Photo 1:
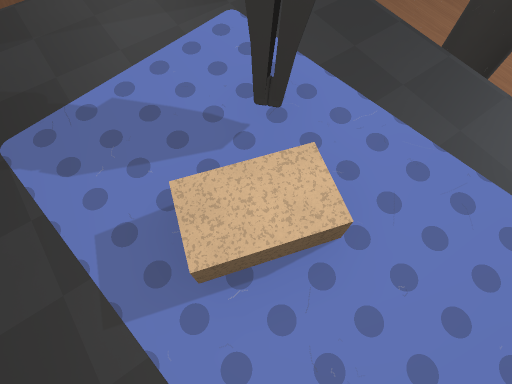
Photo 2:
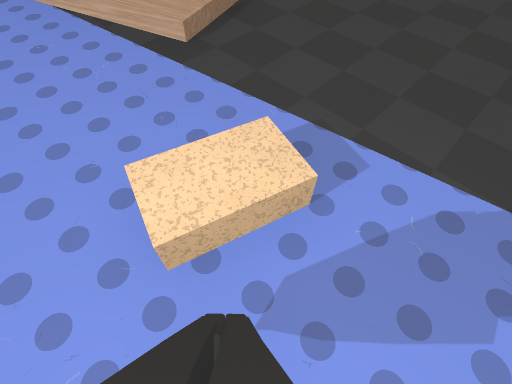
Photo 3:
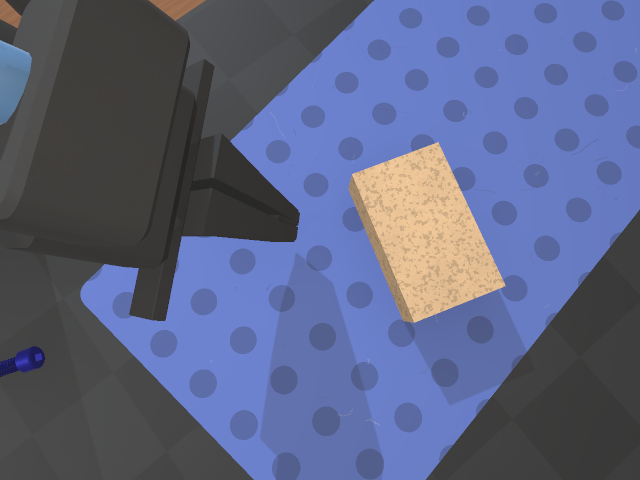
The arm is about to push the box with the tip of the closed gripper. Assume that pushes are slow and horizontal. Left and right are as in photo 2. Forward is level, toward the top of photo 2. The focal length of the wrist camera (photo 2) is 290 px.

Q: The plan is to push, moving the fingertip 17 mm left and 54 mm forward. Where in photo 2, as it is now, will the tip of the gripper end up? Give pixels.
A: (196, 213)

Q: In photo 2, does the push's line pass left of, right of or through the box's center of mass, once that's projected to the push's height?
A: Left of it

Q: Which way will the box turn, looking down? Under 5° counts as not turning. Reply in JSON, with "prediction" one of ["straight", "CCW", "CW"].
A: {"prediction": "CW"}
